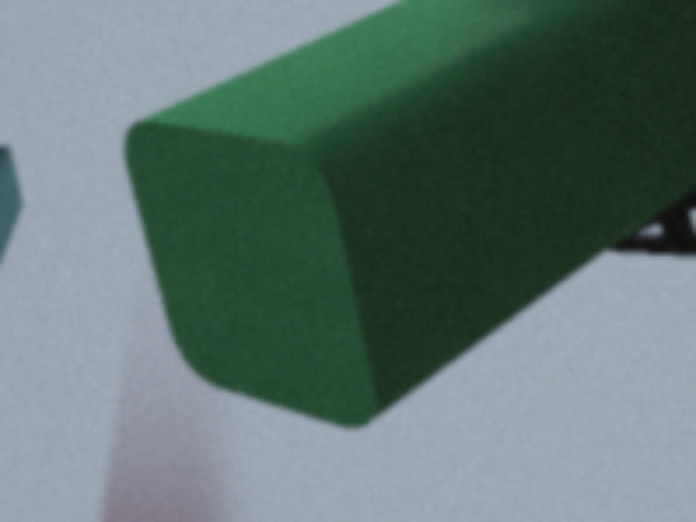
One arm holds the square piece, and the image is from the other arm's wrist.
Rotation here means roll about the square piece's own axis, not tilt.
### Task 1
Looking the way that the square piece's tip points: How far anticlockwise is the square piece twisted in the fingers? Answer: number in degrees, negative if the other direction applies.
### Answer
14
